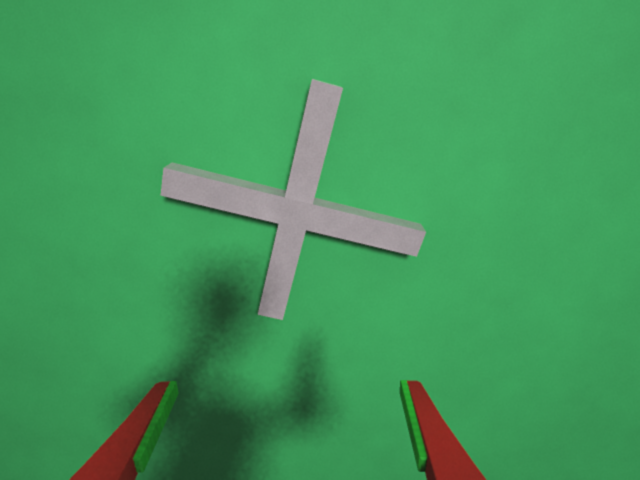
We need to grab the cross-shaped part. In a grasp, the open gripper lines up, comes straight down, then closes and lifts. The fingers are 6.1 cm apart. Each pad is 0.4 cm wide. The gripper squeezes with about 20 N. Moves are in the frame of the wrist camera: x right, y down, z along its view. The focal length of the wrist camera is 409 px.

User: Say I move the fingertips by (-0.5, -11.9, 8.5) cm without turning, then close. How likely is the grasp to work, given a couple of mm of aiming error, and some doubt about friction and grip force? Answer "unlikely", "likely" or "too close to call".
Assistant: unlikely
